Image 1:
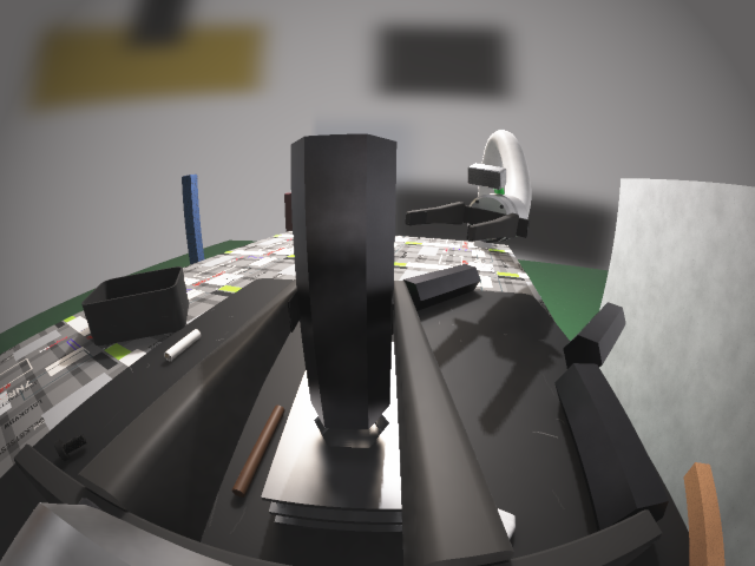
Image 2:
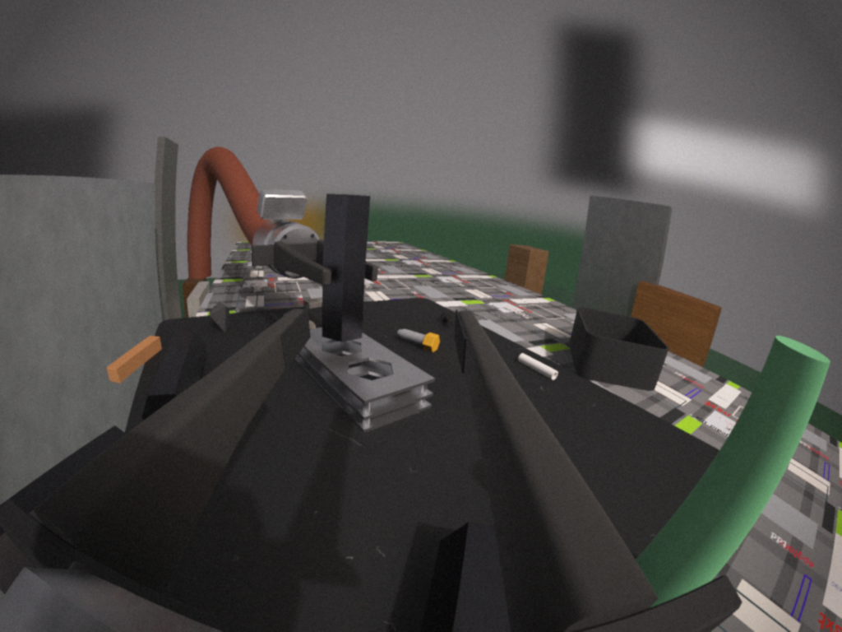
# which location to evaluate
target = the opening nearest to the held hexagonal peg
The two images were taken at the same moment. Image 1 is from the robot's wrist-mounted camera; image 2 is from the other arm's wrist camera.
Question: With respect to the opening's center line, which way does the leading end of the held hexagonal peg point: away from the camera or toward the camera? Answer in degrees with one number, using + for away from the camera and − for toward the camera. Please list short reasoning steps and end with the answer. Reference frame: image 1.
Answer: Leading end at [349, 404]
50 mm back along its center line: [345, 318]
If it were straight, that would be at [345, 318]
The difference has a component of 0.0 px toward the camera
At about 0.98 px/mm, that's 0.0 / 0.98 = 0.0 mm
Its top leans asin(0.0 / 50) = 0° that way
=> 0

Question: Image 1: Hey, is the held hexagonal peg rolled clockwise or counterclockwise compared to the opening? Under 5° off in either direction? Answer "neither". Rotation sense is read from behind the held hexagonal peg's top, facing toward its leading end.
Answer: neither
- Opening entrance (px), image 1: [351, 422]
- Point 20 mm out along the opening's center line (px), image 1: [349, 395]
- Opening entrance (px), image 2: [342, 346]
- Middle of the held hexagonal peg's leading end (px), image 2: [342, 333]
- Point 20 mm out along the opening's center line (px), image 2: [342, 326]
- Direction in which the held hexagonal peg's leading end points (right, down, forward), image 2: [-0.09, 0.95, 0.31]
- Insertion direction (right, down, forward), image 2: [-0.09, 0.95, 0.31]
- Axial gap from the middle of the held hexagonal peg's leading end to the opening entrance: 13.4 mm
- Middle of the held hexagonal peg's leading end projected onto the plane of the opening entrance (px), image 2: [342, 346]
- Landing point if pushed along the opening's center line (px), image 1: [351, 422]
